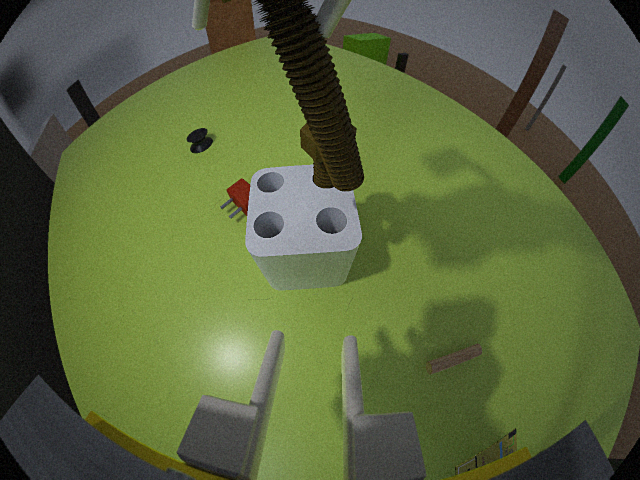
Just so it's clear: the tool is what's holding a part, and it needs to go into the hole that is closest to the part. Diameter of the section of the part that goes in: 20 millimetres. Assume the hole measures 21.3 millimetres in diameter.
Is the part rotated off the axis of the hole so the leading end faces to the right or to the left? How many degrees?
18° right
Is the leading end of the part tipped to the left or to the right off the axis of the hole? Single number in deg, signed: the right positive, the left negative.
18
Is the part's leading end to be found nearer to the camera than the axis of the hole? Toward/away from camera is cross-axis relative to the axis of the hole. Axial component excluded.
no
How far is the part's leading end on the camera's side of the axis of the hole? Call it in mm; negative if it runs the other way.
-9
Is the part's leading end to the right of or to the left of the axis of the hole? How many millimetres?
7 mm right
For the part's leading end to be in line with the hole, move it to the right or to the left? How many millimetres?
7 mm left
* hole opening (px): [331, 220]
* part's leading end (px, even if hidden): [348, 179]
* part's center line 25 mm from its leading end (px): [338, 148]
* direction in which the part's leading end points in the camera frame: [0.29, 0.44, 0.85]
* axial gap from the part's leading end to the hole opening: 33 mm
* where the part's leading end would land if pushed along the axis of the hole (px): [342, 210]
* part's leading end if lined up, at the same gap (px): [334, 189]
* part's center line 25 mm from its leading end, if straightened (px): [353, 147]
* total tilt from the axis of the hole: 18°
